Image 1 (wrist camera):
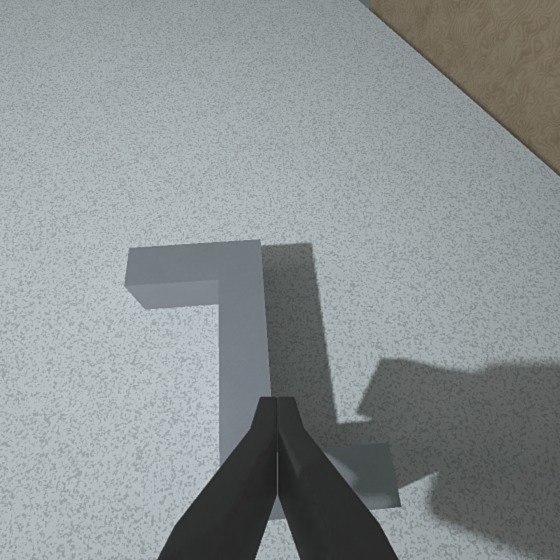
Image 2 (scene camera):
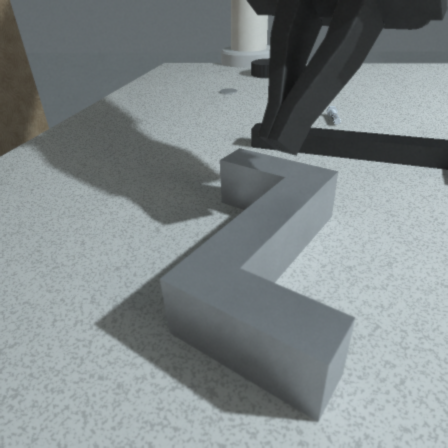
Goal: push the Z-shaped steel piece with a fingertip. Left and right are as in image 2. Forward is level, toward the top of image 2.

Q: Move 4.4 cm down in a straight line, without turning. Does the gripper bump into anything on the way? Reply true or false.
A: true
